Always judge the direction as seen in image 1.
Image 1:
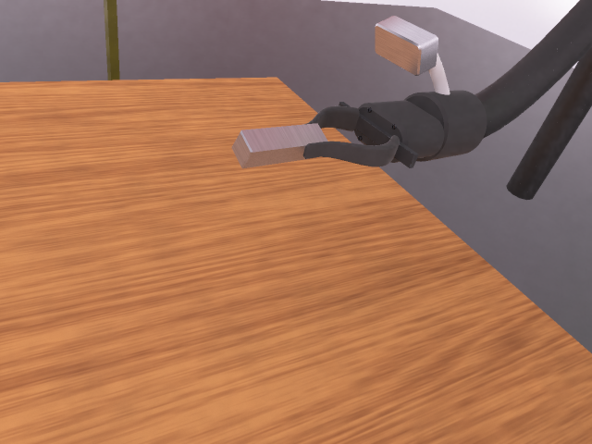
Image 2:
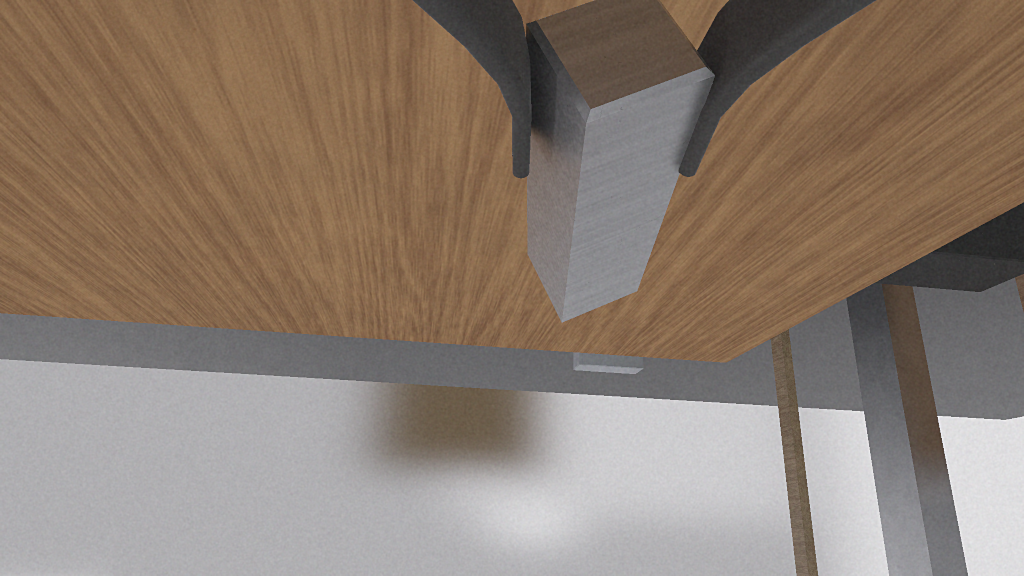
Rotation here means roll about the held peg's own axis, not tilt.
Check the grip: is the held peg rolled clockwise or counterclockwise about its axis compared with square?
Clockwise
